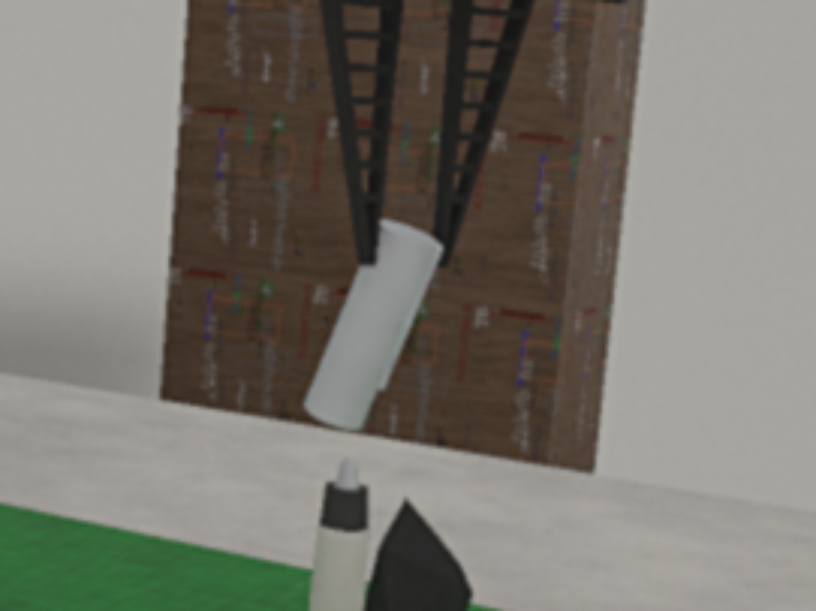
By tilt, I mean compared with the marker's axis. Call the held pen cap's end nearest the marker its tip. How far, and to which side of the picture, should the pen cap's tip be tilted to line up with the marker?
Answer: 17° to the right

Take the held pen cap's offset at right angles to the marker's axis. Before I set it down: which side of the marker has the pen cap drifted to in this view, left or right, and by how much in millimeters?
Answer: Left, 6 millimeters

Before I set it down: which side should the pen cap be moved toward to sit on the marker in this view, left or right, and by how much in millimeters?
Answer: Right, 6 millimeters

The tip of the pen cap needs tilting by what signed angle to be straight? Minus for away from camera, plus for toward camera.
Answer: +7°

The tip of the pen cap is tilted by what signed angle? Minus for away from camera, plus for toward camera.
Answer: -7°

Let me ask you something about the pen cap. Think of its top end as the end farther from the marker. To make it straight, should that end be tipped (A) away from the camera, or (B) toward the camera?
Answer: A
